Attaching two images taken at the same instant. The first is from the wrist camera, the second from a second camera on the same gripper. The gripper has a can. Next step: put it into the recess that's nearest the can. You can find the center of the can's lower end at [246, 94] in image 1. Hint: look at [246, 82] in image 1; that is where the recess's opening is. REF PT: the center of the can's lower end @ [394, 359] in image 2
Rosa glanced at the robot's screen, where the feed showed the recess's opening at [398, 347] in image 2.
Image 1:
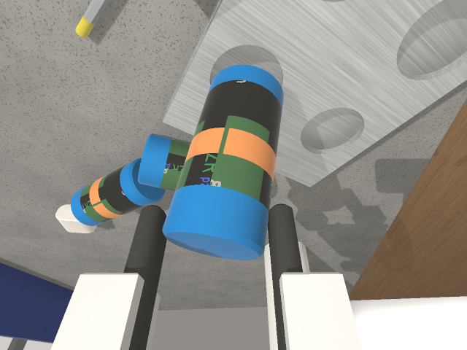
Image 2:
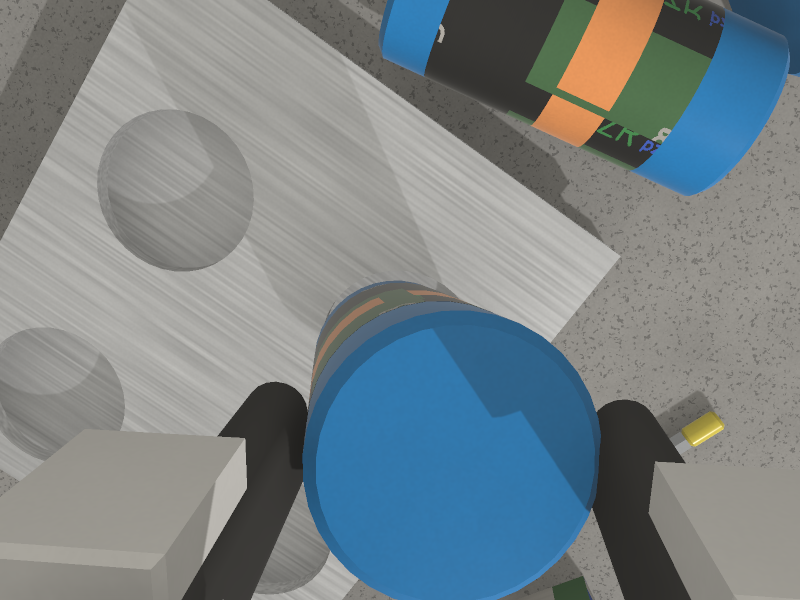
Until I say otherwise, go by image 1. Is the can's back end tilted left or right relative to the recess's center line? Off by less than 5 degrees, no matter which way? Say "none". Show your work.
Leading end at [246, 94]
50 mm back along its center line: [232, 159]
If it were straight, that would be at [249, 150]
The difference has a component of 18.3 px left
At about 1.9 px/mm, that's 18.3 / 1.9 = 9.6 mm
Its back end leans asin(9.6 / 50) = 11° that way, so its leading end points right
=> left
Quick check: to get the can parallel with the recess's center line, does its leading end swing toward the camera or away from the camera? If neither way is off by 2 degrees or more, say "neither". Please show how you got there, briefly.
If it were straight, the can would be seen about 33° from end-on
It's seen about 43° from end-on
Its back end leans 43 - 33 = 10° away from the camera, so its leading end points toward the camera
=> away
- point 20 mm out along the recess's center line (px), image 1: [247, 99]
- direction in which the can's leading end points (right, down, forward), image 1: [0.19, -0.86, 0.47]
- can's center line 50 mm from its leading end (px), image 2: [417, 396]
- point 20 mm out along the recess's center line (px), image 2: [392, 369]
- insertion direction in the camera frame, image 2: [0.08, -0.24, 0.97]
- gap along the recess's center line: 13.5 mm
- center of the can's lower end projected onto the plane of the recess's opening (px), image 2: [398, 345]
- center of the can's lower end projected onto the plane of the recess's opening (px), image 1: [246, 83]
